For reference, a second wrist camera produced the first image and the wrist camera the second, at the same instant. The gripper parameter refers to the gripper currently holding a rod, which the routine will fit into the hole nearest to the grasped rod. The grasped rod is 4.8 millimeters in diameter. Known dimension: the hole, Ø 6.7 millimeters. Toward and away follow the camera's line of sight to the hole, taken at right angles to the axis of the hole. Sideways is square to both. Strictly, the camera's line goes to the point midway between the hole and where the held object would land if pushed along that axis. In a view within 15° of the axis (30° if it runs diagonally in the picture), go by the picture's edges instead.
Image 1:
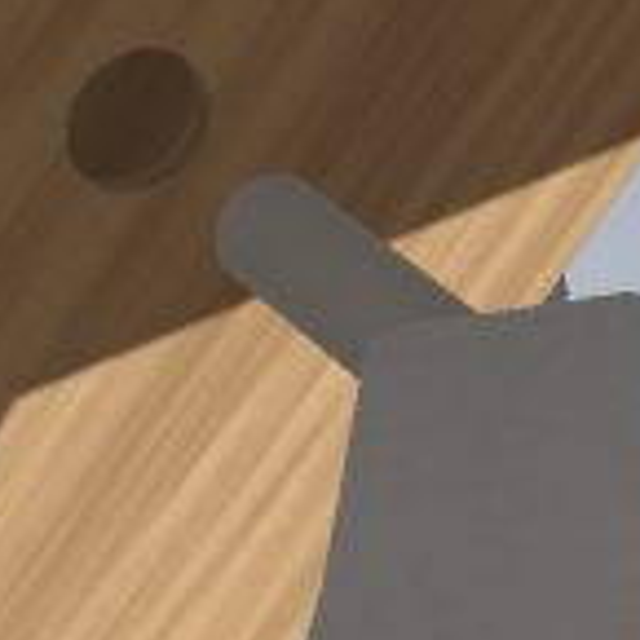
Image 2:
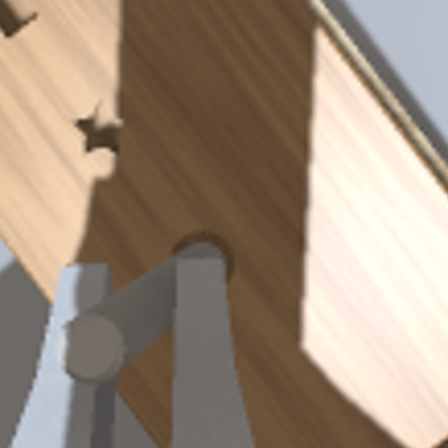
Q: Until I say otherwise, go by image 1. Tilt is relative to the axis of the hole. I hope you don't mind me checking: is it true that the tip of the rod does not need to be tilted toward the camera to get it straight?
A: No

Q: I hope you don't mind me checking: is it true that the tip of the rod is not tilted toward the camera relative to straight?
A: Yes

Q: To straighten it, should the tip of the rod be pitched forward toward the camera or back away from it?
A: The tip should be pitched forward toward the camera.

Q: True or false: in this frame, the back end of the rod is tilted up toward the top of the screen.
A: True

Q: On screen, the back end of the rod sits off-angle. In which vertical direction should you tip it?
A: Down

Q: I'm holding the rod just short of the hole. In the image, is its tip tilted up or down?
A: Down

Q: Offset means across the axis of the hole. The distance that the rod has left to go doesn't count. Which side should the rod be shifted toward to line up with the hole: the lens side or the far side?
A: the lens side

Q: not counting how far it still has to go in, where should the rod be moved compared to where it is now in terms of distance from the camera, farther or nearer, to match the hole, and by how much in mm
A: nearer, 1.2 mm
